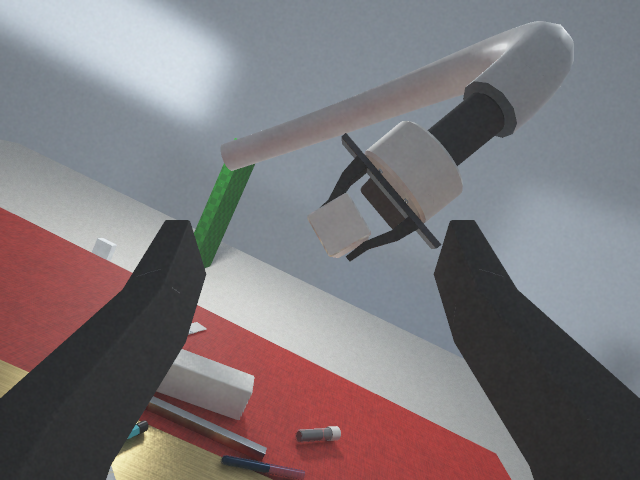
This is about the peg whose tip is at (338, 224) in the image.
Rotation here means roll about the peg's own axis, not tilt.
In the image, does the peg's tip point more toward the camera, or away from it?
toward
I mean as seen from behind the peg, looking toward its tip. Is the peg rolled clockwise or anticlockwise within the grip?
anticlockwise
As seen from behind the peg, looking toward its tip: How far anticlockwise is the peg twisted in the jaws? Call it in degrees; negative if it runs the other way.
9
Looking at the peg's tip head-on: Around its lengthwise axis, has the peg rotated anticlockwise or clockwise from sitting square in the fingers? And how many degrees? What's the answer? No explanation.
clockwise, 9°
